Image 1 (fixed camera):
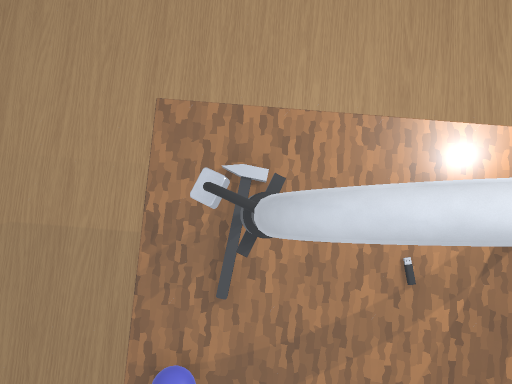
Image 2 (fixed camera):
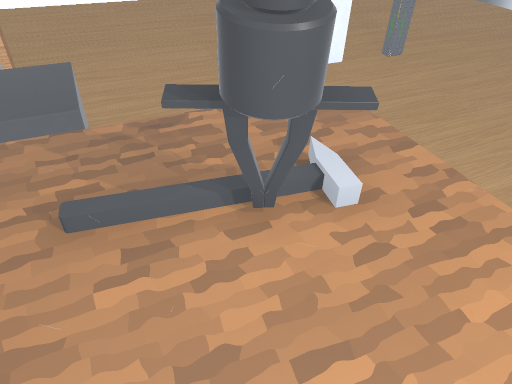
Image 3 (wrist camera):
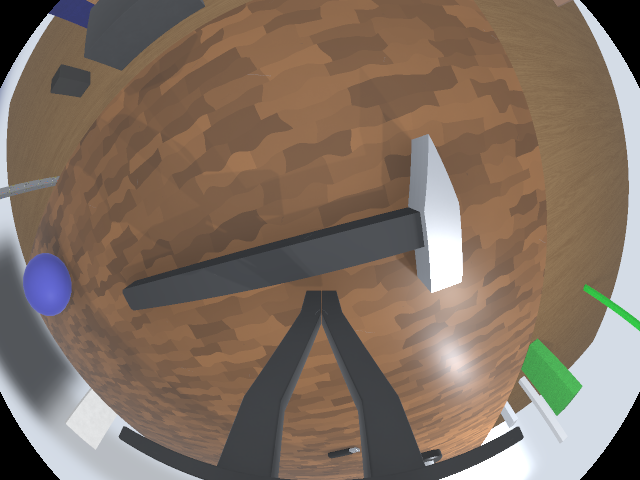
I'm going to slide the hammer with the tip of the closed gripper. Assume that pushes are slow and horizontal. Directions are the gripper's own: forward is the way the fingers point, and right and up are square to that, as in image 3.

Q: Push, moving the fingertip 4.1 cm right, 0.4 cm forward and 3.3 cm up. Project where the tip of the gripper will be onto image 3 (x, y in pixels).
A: (395, 241)

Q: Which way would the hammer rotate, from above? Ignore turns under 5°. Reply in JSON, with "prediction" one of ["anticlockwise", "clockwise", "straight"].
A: {"prediction": "clockwise"}
